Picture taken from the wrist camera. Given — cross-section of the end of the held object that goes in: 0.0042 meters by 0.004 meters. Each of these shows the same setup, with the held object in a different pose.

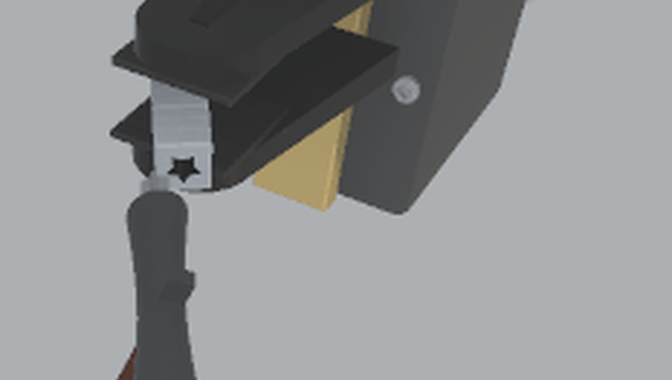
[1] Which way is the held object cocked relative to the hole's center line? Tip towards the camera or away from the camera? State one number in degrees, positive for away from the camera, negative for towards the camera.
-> 0
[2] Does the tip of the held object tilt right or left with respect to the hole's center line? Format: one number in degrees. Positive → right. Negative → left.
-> 0
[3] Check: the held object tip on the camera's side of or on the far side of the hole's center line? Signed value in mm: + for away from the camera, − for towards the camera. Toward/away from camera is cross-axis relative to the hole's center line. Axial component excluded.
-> 0

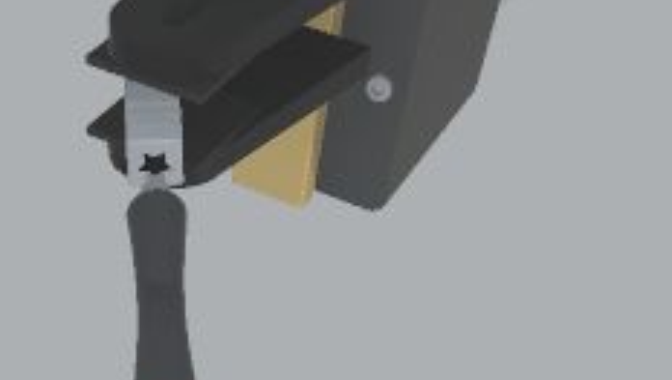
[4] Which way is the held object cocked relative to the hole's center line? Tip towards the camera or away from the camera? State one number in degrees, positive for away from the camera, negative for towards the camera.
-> 0
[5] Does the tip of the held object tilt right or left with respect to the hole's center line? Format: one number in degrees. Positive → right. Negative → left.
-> 0
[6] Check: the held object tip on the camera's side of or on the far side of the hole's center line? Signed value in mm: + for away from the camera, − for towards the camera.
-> -3

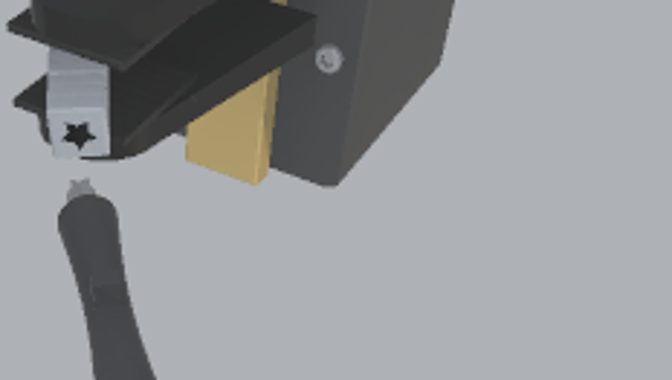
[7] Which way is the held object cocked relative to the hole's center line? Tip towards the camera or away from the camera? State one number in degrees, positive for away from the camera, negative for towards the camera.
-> 1
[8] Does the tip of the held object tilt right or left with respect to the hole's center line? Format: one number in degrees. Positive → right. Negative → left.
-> -9
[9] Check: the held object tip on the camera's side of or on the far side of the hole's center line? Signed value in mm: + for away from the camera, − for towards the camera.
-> 4

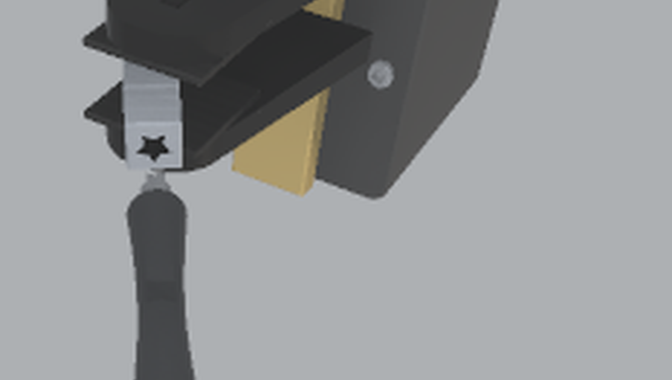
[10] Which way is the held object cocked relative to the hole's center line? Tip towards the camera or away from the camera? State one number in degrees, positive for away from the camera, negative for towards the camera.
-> 0
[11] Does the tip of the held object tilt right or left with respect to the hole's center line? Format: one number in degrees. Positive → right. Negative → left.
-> 0
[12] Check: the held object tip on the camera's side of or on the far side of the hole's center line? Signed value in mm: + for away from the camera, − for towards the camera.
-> 0

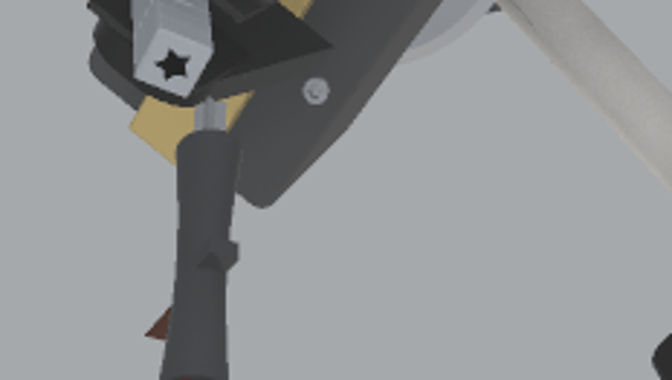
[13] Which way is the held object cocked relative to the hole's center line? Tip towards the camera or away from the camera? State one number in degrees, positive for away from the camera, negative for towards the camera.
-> -14
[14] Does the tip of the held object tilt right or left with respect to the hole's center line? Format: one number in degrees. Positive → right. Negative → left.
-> 7
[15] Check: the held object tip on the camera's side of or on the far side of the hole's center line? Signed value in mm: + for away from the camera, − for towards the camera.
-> 0
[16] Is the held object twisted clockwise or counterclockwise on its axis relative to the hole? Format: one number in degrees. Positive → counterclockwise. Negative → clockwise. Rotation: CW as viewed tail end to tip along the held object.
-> 3

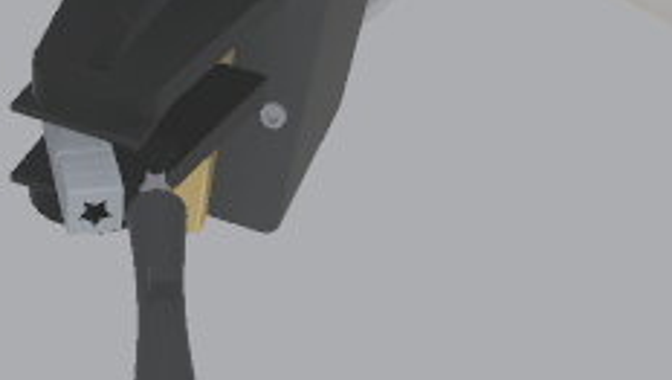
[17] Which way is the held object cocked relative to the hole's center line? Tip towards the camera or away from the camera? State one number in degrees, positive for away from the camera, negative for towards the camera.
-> 3
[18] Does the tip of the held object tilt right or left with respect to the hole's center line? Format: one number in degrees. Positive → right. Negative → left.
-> 10
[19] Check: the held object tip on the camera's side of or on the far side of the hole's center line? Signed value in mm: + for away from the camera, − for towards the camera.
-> -3

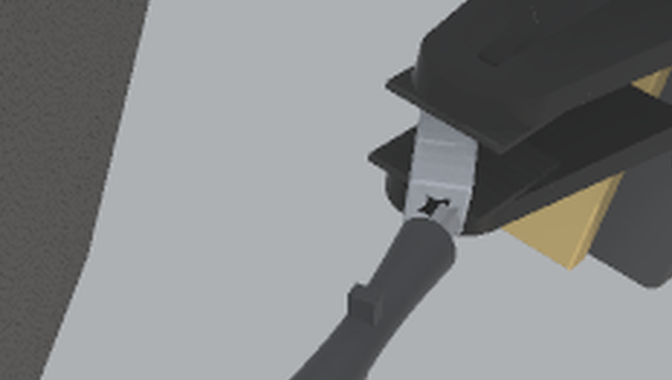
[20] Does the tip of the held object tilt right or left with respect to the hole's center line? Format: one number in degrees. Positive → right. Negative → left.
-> 20

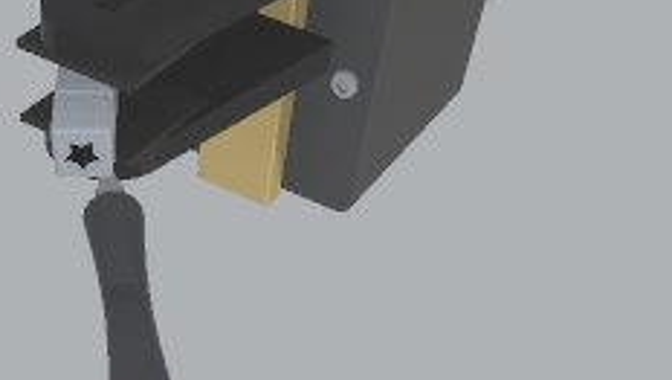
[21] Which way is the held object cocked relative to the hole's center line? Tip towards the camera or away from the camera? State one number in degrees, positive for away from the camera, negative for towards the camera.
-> 1
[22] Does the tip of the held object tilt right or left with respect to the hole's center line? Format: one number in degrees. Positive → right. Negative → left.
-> -8
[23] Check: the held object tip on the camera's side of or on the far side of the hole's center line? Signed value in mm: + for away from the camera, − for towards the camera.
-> 2
